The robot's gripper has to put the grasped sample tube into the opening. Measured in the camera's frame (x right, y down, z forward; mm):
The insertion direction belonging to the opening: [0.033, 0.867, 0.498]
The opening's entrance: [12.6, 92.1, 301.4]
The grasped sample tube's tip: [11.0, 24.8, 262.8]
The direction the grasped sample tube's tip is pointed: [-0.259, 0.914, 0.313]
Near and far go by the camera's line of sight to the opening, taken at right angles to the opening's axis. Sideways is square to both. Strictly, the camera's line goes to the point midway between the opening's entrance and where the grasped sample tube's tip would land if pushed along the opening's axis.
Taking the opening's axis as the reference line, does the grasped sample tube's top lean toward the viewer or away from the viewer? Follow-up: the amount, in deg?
Away, 11°

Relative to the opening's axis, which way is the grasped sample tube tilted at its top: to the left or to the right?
Right

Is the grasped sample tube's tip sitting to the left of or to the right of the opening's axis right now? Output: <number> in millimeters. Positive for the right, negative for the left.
+1.0

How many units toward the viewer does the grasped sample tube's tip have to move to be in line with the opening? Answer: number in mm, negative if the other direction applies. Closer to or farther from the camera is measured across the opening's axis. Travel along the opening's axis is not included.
+0.1
